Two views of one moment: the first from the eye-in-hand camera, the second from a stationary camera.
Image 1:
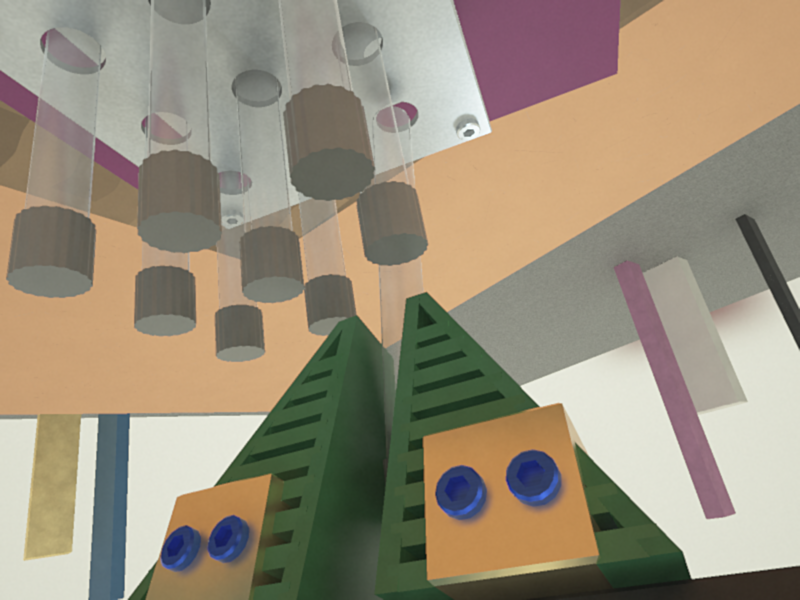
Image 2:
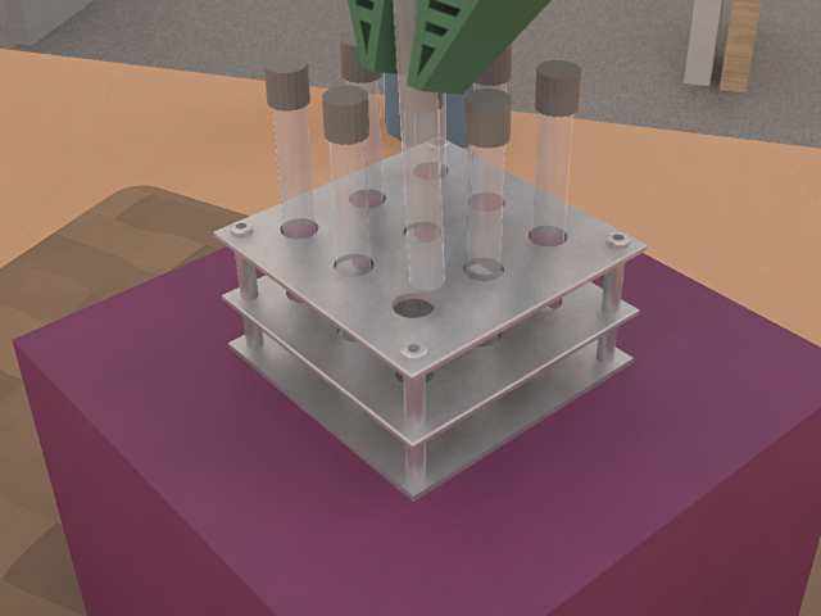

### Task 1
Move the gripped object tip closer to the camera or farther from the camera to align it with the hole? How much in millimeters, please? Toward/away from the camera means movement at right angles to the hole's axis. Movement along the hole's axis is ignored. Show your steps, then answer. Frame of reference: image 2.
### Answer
Image 2: leading end at x=427, y=283, hole at x=413, y=305
Image 1: leading end at x=390, y=118, hole at x=397, y=117
Let g be the gap along the axis, d the offset away from image 2's camera, and s the offset to the right in image 2
s ≈ 3.4 mm
In image 2 it looks 5.4 mm out along the axis: 0.81 g + 0.59 d = 5.4
In image 1 it looks -1.5 mm across the axis (right is positive): -0.87 d + 0.49 s = -1.5
Solving: g = 4.0 mm, d = 3.6 mm
=> 3.6 mm closer
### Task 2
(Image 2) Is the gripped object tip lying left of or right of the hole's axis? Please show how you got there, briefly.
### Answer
Leading end at x=427, y=283, hole at x=413, y=305
Gap along the axis ≈ 4.0 mm
Pushed straight in, it lands at x=427, y=296
Its miss has a component of 14.0 px right
Scale that way ≈ 4.11 px/mm
Offset = 14.0 / 4.11 = 3.4 mm
=> Right
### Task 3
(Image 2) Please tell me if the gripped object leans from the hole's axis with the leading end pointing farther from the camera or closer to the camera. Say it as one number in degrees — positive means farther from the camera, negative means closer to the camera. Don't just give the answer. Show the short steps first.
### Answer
If it were straight, the gripped object would be seen about 55° from end-on
It's seen about 61° from end-on
Its tail end leans 61 - 55 = 6° farther from the camera, so its leading end points closer to the camera
=> -6
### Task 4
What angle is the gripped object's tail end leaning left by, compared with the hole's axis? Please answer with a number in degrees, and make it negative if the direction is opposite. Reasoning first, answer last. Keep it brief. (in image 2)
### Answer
Leading end at x=427, y=283
50 mm back along its center line: x=417, y=84
If it were straight, that would be at x=426, y=94
The difference has a component of 8.3 px left
At about 4.57 px/mm, that's 8.3 / 4.57 = 1.8 mm
Its tail end leans asin(1.8 / 50) = 2° that way, so its leading end points right
=> 2
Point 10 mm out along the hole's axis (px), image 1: x=404, y=151
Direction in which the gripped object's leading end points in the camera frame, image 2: [0.05, 0.86, 0.50]
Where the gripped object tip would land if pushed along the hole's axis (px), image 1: x=387, y=105
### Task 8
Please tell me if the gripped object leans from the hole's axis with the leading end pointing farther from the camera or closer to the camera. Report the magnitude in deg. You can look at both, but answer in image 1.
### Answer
1° farther
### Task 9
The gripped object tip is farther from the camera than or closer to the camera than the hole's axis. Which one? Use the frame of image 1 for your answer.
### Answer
Closer
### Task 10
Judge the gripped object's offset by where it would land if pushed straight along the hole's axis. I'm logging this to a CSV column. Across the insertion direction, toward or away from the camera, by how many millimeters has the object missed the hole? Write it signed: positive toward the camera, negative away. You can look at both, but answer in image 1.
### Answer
4.7
